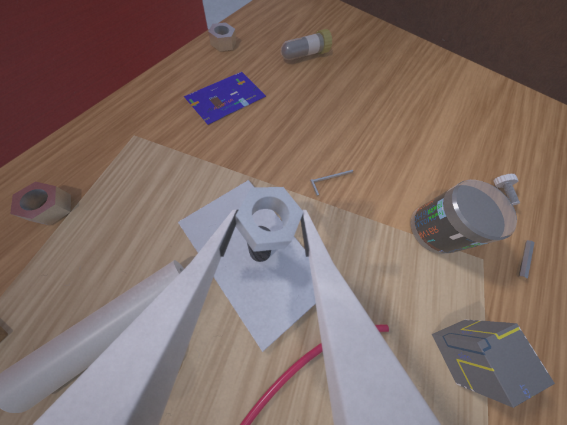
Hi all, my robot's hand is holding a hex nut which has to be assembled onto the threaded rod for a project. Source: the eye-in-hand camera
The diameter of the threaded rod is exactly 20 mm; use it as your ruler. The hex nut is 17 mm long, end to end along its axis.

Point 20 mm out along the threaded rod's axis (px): [259, 229]
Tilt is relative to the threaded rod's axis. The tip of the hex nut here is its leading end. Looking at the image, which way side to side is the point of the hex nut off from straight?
Left
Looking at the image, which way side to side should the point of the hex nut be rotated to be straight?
Right
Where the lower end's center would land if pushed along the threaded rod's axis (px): [265, 237]
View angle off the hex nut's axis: 21.7 degrees
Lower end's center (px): [266, 224]
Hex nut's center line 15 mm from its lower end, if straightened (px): [267, 215]
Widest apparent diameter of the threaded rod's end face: 25 px
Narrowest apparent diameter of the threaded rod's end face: 24 px
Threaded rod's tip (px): [260, 238]
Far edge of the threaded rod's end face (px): [260, 226]
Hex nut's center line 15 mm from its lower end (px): [270, 214]
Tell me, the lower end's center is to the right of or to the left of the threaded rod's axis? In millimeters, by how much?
Right, 3.9 mm
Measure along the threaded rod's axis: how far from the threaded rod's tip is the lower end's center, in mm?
Unclear from this far: probably 26 to 43 mm. A closer look would help.
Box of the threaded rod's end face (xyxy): [247, 226, 272, 250]
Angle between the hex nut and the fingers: 50.8 degrees
